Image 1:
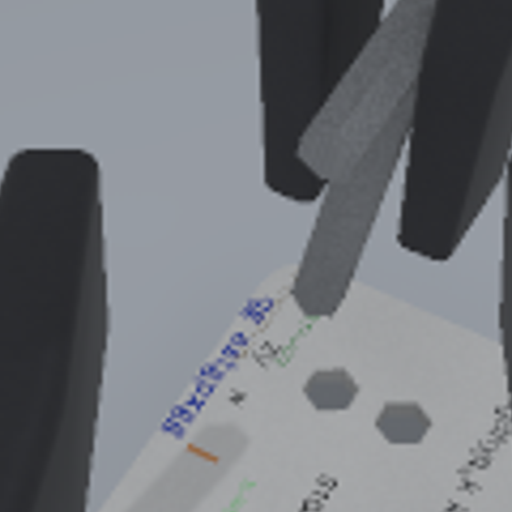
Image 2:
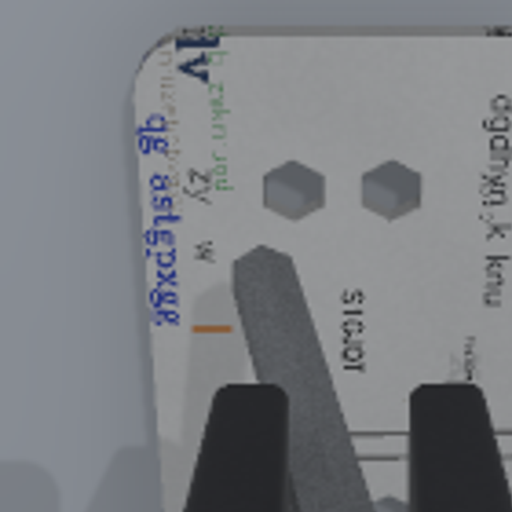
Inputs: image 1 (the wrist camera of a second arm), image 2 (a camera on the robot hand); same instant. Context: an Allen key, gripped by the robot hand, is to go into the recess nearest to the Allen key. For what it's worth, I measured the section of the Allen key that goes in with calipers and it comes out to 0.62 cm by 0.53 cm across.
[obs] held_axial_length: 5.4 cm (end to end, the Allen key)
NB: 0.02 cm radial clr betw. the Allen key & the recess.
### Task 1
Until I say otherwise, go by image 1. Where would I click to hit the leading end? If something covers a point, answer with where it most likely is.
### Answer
[317, 296]

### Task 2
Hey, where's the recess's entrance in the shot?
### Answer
[330, 389]

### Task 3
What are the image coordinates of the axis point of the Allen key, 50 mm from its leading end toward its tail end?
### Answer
[414, 33]

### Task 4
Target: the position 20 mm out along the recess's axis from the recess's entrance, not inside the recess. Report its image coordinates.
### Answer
[339, 281]

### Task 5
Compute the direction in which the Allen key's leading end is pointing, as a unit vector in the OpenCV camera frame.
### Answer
[-0.19, 0.53, 0.82]

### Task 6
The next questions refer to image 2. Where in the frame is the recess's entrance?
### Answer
[293, 192]

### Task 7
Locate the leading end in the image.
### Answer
[261, 272]

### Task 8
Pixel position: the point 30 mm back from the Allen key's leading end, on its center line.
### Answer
[323, 479]

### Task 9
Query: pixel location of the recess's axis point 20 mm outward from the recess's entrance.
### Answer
[288, 295]

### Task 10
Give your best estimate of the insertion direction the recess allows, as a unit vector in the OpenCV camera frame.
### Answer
[-0.02, -0.54, 0.84]

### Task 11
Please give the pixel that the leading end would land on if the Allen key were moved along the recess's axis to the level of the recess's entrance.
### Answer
[267, 192]

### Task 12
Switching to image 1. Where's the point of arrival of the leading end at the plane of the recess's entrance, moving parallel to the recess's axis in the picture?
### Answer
[311, 380]

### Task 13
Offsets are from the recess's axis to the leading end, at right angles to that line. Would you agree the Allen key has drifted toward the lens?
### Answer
No

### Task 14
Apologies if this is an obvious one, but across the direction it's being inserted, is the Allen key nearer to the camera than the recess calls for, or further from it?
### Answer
further

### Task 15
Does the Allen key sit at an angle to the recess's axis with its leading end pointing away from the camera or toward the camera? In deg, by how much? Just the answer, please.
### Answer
Away, 8°

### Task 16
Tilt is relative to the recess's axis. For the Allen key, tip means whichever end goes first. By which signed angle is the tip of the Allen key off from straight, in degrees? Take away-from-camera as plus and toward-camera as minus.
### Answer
+8°

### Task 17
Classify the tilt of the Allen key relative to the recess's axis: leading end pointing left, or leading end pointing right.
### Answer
Left

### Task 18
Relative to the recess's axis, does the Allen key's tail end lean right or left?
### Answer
Right
